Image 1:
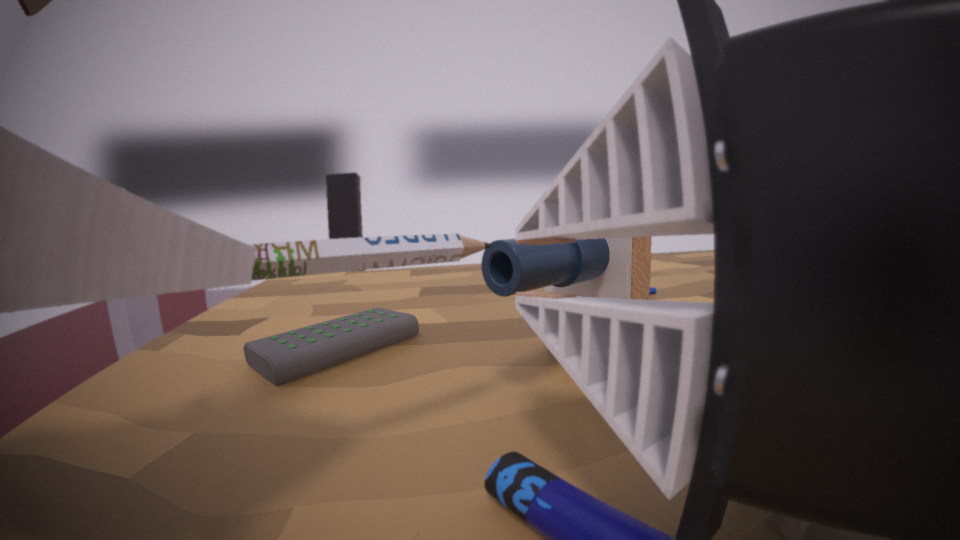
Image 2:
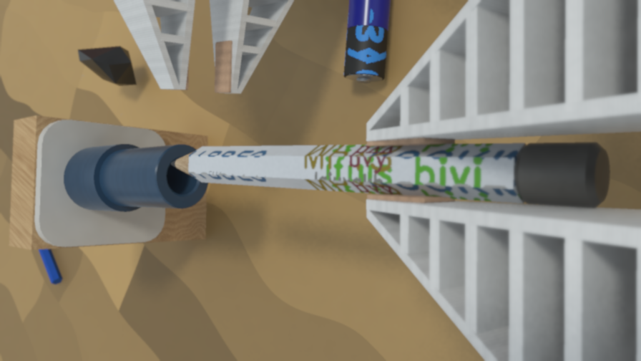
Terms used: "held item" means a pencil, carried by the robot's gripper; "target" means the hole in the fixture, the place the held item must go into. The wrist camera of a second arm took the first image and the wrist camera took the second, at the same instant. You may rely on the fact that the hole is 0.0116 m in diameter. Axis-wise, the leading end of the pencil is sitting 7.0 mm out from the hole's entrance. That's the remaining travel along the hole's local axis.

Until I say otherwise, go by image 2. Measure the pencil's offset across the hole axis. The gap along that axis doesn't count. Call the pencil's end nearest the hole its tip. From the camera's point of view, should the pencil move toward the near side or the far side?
Toward the far side.
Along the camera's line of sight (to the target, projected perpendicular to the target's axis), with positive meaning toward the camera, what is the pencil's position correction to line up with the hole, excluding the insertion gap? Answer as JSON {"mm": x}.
{"mm": -9}
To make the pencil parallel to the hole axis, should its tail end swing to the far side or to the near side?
far side
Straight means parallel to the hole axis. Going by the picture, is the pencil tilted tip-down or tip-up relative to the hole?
tip-up
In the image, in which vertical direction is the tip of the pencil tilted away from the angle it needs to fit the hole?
Up
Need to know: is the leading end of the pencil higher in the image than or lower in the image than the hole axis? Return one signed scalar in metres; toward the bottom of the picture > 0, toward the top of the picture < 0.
-0.004
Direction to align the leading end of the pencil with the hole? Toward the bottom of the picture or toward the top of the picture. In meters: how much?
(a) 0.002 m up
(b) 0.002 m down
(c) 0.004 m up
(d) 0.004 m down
d
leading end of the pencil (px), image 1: [490, 245]
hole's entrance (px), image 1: [499, 268]
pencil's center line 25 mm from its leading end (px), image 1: [426, 249]
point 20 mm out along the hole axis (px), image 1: [455, 276]
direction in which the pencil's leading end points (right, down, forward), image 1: [0.78, -0.09, 0.62]
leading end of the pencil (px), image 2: [172, 163]
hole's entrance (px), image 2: [183, 176]
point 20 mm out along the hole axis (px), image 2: [224, 175]
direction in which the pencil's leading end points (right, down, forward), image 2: [-0.73, -0.03, 0.68]
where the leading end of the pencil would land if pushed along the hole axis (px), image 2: [159, 164]
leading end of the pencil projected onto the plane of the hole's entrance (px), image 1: [505, 243]
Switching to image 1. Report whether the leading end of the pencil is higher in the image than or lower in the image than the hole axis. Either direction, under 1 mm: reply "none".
higher
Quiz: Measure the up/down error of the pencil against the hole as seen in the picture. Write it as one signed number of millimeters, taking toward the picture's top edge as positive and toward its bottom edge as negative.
+8 mm
